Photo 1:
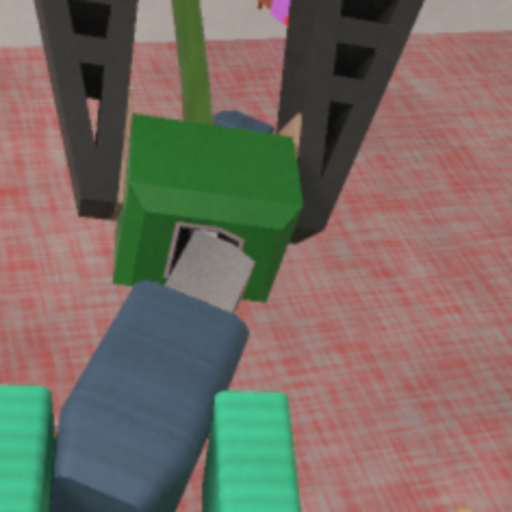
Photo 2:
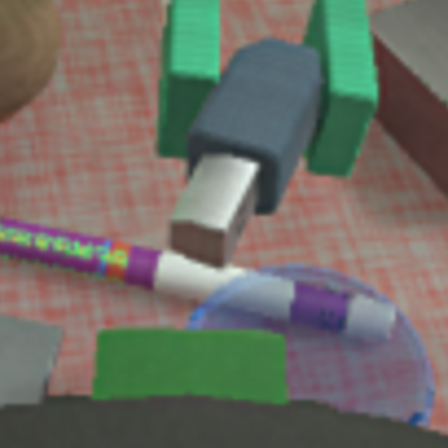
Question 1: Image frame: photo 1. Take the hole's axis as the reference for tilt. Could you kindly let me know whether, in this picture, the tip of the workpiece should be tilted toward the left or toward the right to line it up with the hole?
The tip should be tilted toward the left.

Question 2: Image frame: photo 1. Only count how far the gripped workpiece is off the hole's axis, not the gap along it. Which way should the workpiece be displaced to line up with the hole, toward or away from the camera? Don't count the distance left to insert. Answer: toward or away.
away

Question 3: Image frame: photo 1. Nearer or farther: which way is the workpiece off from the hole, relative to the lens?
Nearer

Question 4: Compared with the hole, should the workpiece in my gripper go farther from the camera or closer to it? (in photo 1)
It should go farther from the camera.

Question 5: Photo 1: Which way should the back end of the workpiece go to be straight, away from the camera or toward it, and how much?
Away from the camera, 6 degrees.

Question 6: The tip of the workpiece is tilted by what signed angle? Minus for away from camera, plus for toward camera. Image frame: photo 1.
-6°

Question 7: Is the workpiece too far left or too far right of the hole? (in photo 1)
right

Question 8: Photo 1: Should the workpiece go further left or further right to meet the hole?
left
